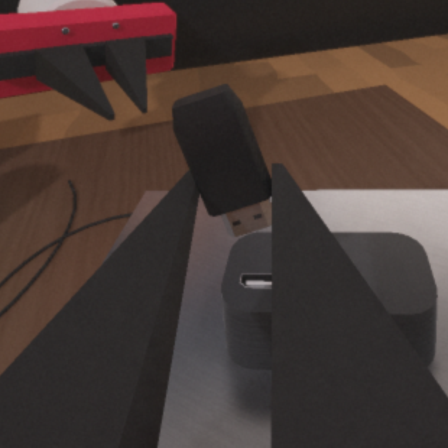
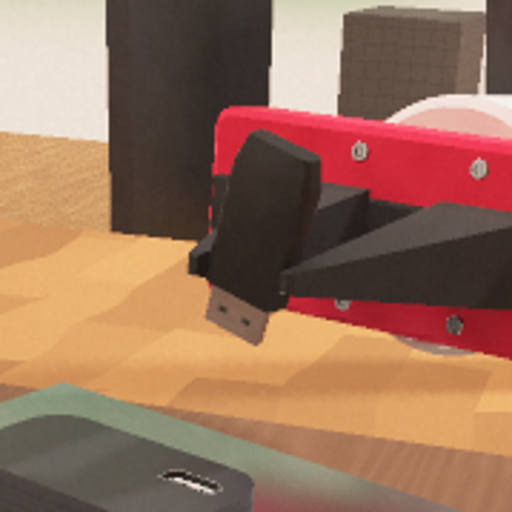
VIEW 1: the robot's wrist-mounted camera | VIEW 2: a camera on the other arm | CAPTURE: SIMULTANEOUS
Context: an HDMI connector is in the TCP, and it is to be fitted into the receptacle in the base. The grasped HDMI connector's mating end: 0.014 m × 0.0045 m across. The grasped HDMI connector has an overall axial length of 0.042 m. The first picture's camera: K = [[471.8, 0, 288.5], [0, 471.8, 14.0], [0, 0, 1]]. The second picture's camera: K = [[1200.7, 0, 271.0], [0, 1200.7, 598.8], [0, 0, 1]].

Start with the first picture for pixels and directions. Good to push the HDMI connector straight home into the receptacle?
No. Swing the HDMI connector's rear end 16 degrees right and 2 degrees closer to the camera, pivoting on its tip. Turn it 6 degrees clockwise, as seen from its rear end. Shift the HDMI connector 2.0 mm right and 14.5 mm farther from the camera. Then push it straight in.

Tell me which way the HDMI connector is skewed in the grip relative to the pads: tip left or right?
Right
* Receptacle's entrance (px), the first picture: (263, 280)
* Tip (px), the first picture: (252, 227)
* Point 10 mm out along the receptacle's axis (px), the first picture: (261, 254)
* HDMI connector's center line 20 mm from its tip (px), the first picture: (228, 166)
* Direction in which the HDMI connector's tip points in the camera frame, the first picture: [0.32, 0.93, 0.21]
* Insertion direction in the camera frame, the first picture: [0.05, 0.97, 0.23]
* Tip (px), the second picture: (234, 330)
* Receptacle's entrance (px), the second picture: (192, 481)
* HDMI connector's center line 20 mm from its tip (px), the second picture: (258, 246)
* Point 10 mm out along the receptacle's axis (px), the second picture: (193, 439)
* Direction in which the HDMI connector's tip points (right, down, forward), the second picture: [-0.26, 0.75, 0.60]
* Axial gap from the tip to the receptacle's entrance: 31.3 mm
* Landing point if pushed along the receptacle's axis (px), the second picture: (231, 462)
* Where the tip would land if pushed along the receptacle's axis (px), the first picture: (259, 319)
